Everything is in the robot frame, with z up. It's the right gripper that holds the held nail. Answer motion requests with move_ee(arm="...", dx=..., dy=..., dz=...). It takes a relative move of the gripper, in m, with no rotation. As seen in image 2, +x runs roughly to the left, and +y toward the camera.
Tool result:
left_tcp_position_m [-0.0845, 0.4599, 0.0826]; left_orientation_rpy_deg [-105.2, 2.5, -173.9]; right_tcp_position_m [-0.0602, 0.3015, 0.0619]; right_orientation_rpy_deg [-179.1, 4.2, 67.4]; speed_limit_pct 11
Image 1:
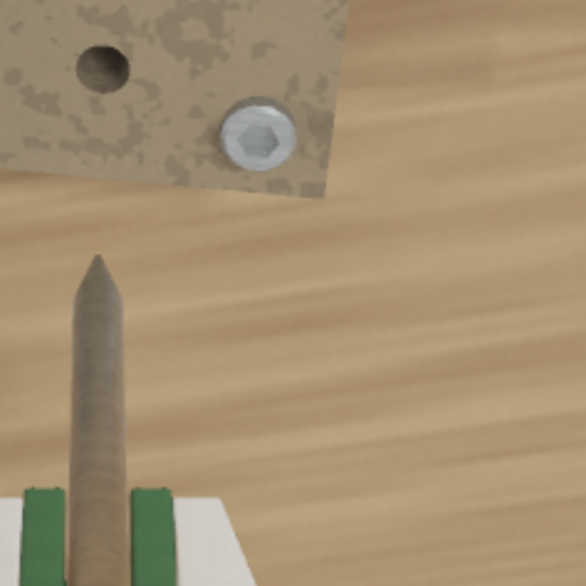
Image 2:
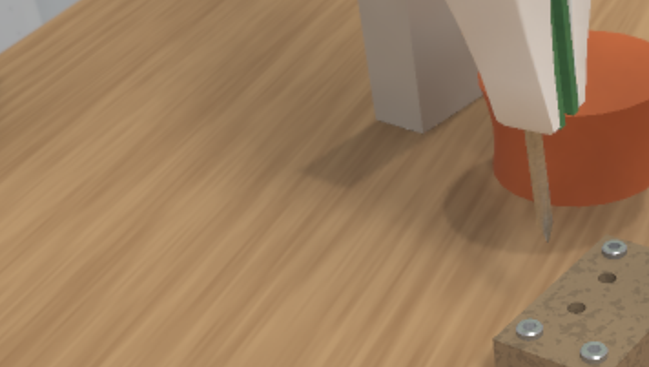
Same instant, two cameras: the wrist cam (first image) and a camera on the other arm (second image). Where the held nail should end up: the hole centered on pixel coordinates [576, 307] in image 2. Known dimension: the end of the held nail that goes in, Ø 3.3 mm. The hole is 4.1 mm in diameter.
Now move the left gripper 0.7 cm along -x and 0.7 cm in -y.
move_ee(arm="left", dx=-0.0070, dy=-0.0070, dz=0.0000)
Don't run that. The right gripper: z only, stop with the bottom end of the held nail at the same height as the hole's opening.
move_ee(arm="right", dx=0.0000, dy=0.0000, dz=-0.0154)
